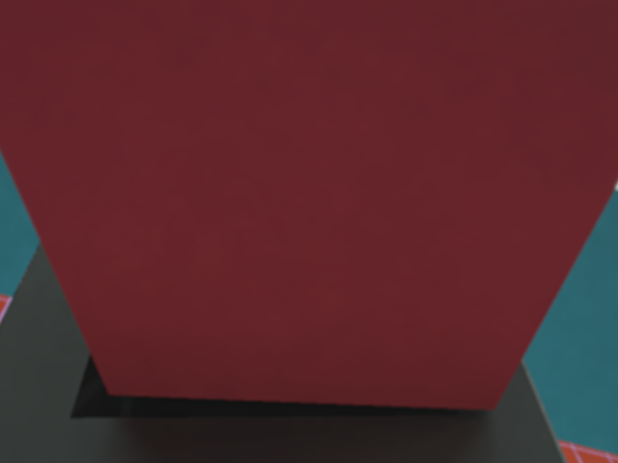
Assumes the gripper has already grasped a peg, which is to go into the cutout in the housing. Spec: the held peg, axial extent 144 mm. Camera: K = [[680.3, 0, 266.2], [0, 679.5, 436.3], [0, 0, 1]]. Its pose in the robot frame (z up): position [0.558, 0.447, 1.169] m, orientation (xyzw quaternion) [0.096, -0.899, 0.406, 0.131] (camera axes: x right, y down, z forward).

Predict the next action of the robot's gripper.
Tilt the peg's back end 18 degrees further from the camera, pivoting on its tip. Roll it 3 degrees anticlockwise, as seen from its back end. Move the peg 4.8 mm to the left. Then slide it straight in.
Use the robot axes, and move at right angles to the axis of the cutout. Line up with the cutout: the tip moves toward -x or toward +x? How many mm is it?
+x, 4.5 mm
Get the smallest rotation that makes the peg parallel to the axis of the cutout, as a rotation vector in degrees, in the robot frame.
[17, 1, -6]
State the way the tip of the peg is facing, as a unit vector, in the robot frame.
[-0.29, -0.37, -0.88]
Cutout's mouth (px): [265, 307]
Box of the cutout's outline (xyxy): [69, 227, 458, 418]
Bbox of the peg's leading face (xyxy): [109, 135, 494, 409]
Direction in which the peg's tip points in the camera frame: [0.03, 0.46, 0.89]
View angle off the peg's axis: 42 degrees
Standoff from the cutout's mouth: 7.0 mm
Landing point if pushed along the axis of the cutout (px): [304, 307]
